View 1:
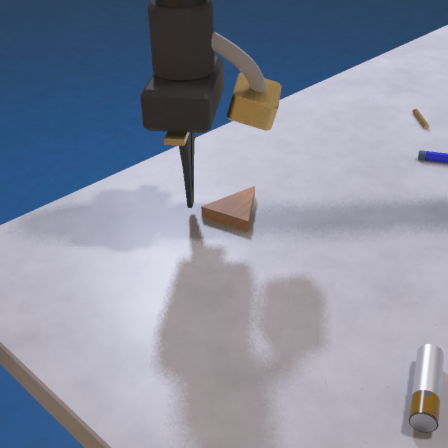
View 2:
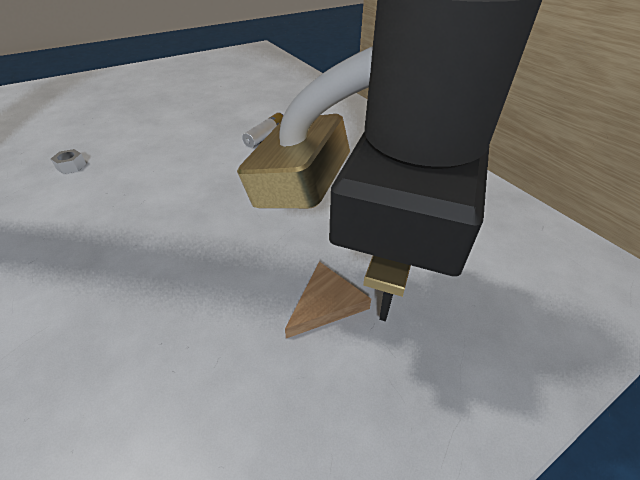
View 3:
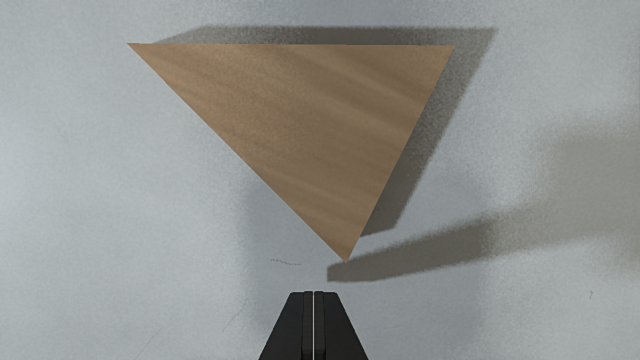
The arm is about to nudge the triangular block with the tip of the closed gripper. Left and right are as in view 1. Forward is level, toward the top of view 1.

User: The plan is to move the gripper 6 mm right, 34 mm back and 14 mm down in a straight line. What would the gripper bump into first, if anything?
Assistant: The table
